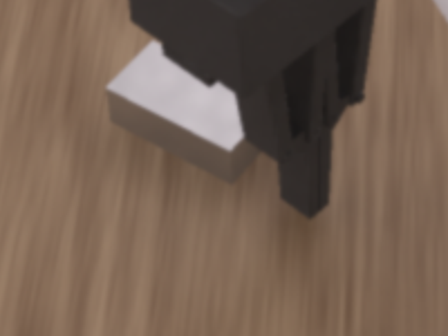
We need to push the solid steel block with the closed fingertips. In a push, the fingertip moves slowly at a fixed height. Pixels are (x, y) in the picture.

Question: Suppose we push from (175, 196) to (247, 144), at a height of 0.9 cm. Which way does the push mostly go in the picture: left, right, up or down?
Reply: right

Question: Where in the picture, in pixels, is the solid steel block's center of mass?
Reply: (191, 111)

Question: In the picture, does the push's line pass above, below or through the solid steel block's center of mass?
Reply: Below it

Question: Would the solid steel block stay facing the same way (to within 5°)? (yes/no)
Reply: no
